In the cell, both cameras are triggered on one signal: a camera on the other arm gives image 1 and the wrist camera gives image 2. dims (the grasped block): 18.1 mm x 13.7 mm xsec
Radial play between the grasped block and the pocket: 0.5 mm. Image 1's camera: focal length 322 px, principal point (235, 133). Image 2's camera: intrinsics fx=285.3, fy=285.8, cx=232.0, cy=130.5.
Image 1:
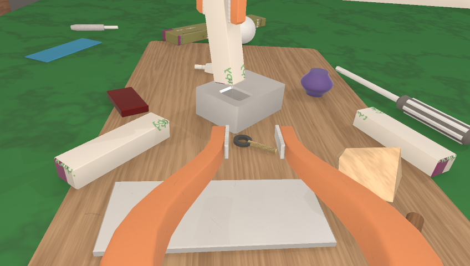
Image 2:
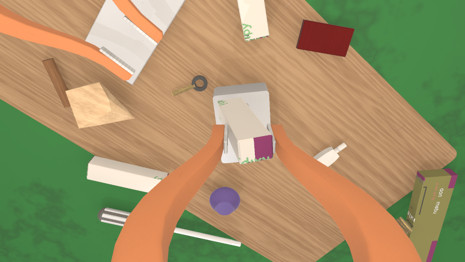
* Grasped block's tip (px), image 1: (229, 81)
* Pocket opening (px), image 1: (235, 93)
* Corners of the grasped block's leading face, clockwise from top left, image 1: (215, 82), (227, 77), (244, 80), (232, 85)
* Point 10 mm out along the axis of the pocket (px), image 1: (236, 80)
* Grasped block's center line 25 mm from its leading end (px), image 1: (225, 45)
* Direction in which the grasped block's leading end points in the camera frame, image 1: [0.10, 0.89, 0.44]
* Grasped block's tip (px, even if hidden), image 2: (230, 107)
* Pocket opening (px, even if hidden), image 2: (235, 114)
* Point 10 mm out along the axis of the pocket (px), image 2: (235, 119)
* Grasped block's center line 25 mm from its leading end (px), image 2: (237, 119)
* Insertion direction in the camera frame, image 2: [0.00, -0.44, 0.90]
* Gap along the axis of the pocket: 13 mm
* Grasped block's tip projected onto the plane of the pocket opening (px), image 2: (230, 101)
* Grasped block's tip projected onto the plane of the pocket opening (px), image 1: (228, 98)

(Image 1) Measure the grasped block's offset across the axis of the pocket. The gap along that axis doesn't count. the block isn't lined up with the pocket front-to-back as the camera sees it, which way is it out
forward, toward the camera

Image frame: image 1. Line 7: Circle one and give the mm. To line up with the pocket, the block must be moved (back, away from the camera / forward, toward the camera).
Back, away from the camera, 11 mm

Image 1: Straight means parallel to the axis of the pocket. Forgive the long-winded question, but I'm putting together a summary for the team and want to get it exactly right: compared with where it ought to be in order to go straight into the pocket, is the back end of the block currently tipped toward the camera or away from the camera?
Away

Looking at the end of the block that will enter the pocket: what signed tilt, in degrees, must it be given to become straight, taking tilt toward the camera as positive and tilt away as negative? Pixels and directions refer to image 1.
-5°

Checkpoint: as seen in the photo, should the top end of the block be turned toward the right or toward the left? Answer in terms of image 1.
right

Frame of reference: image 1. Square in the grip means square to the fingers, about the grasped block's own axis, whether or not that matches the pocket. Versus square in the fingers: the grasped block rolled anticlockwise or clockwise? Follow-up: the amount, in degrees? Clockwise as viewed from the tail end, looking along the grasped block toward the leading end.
6° anticlockwise
